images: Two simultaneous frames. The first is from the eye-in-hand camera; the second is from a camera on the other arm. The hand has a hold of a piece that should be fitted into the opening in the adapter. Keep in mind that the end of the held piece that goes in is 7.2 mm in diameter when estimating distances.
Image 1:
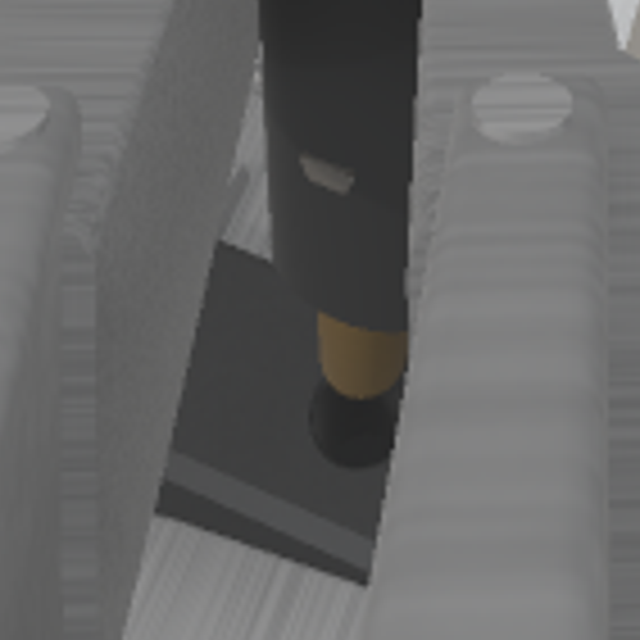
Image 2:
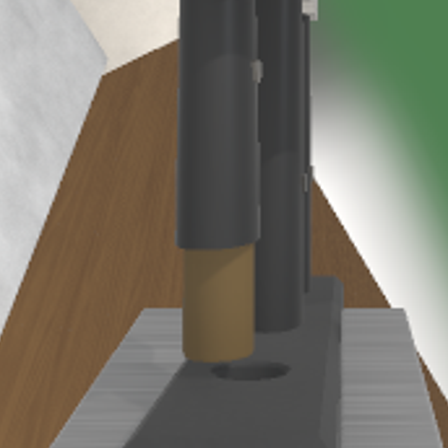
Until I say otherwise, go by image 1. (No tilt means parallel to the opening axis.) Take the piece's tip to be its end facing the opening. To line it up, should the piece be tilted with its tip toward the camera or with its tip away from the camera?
Tilt it 2° with its tip away from the camera.
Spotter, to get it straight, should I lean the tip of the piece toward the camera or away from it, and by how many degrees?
Away from the camera, 2°
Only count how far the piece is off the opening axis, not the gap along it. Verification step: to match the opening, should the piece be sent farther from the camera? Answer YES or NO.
NO
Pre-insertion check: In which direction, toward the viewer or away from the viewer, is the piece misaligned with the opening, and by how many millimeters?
Away from the viewer, 3.3 mm
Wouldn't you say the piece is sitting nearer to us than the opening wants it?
No
